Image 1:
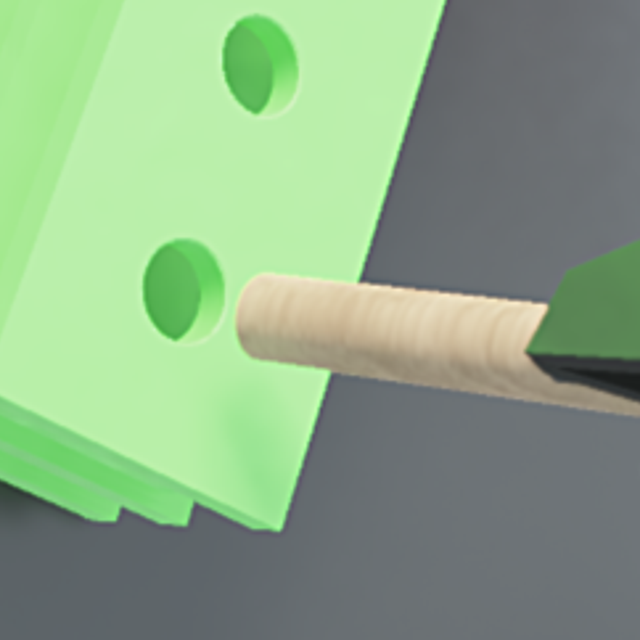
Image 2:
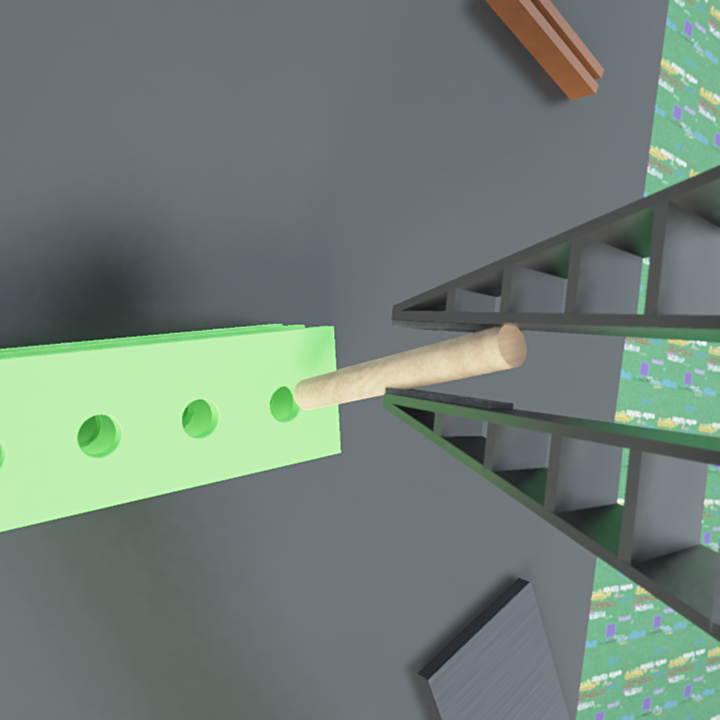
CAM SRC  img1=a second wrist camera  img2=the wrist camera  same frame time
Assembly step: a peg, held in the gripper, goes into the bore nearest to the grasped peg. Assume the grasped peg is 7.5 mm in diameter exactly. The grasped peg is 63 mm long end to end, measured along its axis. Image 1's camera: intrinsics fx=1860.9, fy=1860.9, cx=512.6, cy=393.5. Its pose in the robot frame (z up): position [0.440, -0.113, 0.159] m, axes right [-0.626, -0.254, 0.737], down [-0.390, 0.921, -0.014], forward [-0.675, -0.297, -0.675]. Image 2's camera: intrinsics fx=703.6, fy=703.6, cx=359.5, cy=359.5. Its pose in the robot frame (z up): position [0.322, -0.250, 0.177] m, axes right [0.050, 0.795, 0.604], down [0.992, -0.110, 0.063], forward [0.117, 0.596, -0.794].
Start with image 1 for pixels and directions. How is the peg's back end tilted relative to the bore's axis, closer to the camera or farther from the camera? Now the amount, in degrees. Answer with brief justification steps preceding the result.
If it were straight, the peg would be seen about 40° from end-on
It's seen about 51° from end-on
Its back end leans 51 - 40 = 11° farther from the camera, so its tip points closer to the camera
Answer: farther, 11°
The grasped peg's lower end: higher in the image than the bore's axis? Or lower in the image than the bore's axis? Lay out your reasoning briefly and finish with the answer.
Tip at (263, 317), bore at (186, 291)
Gap along the axis ≈ 7.7 mm
Pushed straight in, it lands at (206, 321)
Its miss has a component of 30.8 px down in the image
Scale that way ≈ 11.49 px/mm
Offset = 30.8 / 11.49 = 2.7 mm
Answer: lower
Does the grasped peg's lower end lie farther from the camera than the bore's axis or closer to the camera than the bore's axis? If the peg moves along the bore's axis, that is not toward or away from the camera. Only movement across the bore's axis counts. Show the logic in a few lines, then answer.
Image 1: tip at (263, 317), bore at (186, 291)
Image 2: tip at (307, 394), bore at (286, 403)
Let g be the gap along the axis, d the offset away from image 1's camera, and s the offset downward in image 1
s ≈ 2.7 mm
In image 1 it looks 6.2 mm out along the axis: 0.61 g + 0.79 d - 0.01 s = 6.2
In image 2 it looks 4.4 mm out along the axis: 0.53 g - 0.62 d + 0.58 s = 4.4
Solving: g = 7.7 mm, d = 2.0 mm
Answer: farther
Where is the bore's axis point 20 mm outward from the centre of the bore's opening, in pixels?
(341, 279)
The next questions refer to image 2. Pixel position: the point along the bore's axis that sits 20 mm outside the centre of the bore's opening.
(332, 414)
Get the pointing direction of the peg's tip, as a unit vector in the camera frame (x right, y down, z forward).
[-0.62, 0.17, 0.77]
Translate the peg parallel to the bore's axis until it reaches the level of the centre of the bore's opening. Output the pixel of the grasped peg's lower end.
(290, 391)
